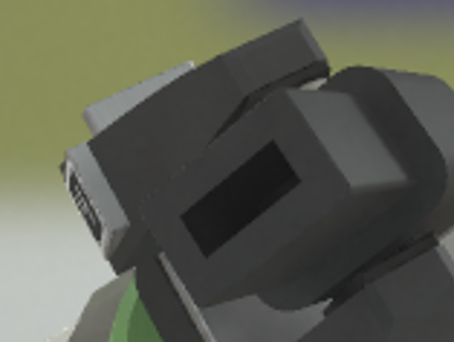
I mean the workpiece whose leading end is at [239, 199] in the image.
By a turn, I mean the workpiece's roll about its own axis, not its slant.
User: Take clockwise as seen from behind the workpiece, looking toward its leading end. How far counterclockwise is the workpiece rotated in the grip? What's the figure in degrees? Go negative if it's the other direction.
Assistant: -3

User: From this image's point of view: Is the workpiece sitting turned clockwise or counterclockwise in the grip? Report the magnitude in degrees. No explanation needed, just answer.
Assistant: Counterclockwise, 3 deg

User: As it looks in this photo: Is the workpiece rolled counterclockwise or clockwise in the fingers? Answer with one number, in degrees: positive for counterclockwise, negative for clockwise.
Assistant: 3
